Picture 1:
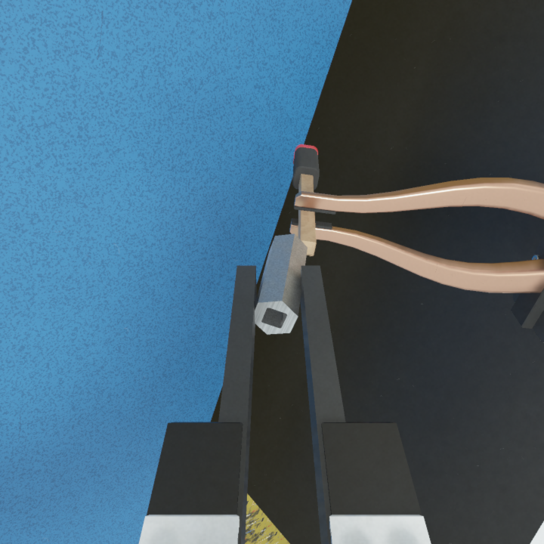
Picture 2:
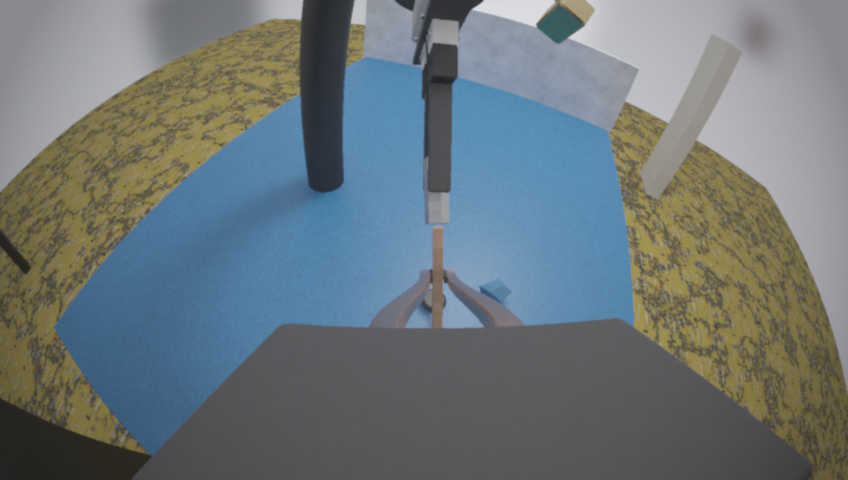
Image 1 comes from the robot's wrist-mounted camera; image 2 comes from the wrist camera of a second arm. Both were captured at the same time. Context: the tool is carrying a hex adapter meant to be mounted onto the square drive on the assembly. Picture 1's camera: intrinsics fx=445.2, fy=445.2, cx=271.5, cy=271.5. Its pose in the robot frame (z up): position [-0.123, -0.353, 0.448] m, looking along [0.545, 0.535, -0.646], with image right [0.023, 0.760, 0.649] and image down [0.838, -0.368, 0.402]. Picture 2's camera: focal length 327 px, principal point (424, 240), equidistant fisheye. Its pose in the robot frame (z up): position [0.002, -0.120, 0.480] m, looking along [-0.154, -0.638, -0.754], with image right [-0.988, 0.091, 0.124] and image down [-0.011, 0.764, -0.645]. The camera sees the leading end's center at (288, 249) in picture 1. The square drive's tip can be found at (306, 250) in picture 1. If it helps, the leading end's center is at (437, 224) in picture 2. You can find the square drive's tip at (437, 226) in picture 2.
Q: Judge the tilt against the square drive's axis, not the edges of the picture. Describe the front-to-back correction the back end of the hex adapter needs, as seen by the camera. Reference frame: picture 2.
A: Leaning toward the camera
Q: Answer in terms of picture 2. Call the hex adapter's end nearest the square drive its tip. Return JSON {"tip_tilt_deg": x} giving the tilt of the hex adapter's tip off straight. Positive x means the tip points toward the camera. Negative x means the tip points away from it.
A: {"tip_tilt_deg": 4.4}
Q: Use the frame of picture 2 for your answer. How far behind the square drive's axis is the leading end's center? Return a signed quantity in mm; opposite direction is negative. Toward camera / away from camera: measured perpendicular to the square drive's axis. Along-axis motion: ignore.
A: 7
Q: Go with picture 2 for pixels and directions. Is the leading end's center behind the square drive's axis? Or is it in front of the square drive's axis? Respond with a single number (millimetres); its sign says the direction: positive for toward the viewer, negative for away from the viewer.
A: -7
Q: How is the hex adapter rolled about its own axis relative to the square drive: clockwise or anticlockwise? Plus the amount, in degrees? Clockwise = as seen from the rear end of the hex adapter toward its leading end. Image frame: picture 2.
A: Clockwise, 10.8°
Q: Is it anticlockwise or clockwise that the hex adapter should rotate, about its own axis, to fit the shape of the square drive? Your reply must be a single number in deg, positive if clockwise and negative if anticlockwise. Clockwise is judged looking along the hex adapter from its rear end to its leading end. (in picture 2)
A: -10.8
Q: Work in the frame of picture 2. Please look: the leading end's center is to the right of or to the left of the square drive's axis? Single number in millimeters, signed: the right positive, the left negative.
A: 0
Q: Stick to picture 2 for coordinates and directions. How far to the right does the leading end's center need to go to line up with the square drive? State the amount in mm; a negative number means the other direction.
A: 0
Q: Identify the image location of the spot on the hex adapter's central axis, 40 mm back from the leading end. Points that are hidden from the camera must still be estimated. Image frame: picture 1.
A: (274, 317)
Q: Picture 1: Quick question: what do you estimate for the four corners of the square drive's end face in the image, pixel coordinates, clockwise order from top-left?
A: (301, 243), (314, 245), (312, 256), (299, 254)
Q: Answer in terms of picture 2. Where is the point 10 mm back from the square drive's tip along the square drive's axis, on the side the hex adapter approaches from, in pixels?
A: (438, 208)
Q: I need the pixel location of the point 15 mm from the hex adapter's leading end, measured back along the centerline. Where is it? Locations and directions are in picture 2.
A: (436, 199)
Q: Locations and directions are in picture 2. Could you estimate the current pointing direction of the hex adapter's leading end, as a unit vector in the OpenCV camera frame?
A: [0.03, 1.00, 0.03]
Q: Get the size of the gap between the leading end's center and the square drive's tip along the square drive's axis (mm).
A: 1 mm
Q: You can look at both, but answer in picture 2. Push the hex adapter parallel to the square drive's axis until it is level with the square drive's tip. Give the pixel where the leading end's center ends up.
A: (437, 225)
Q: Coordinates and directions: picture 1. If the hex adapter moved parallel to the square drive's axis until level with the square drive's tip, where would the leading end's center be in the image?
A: (288, 248)
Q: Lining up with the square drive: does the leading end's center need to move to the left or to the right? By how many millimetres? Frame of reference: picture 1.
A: Right, 7 mm
